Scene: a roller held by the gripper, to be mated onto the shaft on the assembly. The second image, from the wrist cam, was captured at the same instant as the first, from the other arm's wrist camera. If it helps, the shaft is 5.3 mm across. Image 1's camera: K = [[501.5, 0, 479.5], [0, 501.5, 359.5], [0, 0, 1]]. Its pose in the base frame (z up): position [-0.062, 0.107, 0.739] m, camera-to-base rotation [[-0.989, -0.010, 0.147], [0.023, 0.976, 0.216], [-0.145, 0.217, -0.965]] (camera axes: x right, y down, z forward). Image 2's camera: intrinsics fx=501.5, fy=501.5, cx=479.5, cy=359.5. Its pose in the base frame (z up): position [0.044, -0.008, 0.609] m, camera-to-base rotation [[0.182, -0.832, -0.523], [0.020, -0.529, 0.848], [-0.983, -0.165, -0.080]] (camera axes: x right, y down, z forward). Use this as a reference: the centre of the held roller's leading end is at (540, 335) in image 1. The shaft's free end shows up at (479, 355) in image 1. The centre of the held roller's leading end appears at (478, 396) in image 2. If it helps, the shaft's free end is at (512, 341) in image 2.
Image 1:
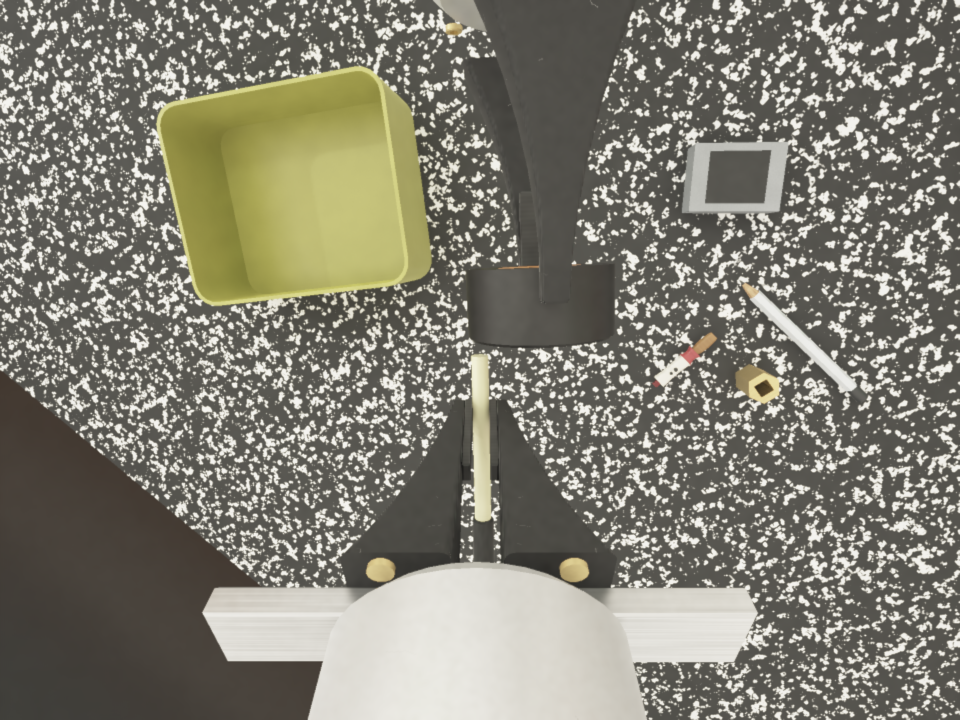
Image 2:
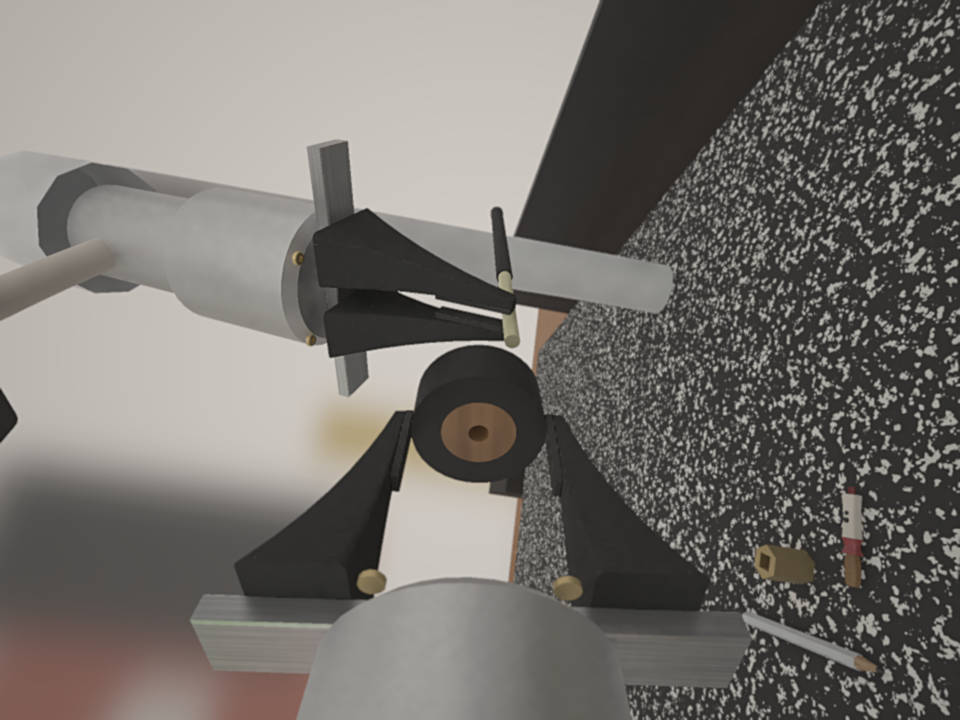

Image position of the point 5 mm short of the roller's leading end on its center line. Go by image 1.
(540, 318)
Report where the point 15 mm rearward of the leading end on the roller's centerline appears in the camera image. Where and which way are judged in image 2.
(478, 423)
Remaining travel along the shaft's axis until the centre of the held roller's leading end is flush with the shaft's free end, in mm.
7.6 mm
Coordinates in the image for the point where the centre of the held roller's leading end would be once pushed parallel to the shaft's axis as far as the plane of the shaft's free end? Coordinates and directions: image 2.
(478, 384)
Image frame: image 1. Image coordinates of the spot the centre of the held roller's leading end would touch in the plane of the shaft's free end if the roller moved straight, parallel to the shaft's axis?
(540, 361)
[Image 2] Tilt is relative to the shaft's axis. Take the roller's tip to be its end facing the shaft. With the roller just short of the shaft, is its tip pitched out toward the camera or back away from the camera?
Back away from the camera
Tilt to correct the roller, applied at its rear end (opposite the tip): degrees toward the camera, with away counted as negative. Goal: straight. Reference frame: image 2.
-2°
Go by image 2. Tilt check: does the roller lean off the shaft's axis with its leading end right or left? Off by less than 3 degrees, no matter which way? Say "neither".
neither
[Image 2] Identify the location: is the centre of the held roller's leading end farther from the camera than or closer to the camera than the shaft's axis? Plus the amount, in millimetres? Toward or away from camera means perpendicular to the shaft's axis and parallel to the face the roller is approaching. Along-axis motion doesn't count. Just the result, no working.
farther, 16.7 mm
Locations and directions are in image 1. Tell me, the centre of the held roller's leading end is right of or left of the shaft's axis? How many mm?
right, 18.5 mm
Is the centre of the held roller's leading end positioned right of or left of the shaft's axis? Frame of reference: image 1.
right
